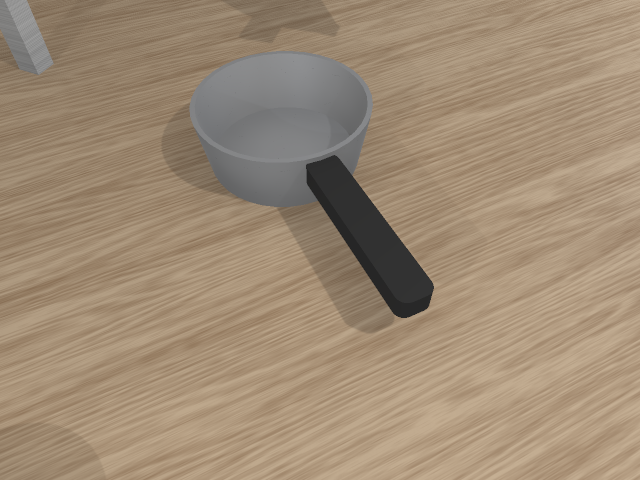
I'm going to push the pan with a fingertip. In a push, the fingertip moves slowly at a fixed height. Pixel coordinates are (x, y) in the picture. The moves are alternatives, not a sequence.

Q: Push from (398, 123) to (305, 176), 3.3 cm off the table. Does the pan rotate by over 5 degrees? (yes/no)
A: yes

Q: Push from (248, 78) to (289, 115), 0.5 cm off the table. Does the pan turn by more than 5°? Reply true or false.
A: true

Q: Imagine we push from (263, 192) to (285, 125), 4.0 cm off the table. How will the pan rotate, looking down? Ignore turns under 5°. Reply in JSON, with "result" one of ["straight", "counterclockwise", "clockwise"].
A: {"result": "straight"}
